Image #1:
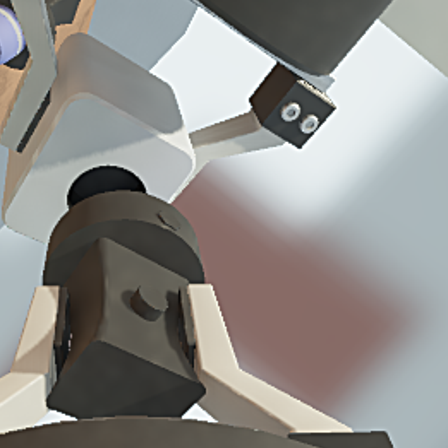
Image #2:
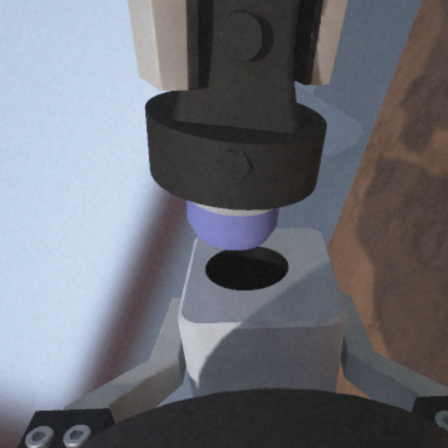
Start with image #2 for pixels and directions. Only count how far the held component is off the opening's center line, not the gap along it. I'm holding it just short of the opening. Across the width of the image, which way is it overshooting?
To the left.
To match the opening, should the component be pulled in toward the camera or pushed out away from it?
Pushed out
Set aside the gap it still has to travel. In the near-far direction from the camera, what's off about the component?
It's too near the camera.
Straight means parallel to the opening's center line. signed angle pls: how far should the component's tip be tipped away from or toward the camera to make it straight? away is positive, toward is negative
-3.1°
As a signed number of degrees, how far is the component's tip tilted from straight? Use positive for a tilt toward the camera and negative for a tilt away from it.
-3.1°
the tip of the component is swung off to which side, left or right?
left
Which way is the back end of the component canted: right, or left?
It's canted right.
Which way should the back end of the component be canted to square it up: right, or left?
It should be canted left.
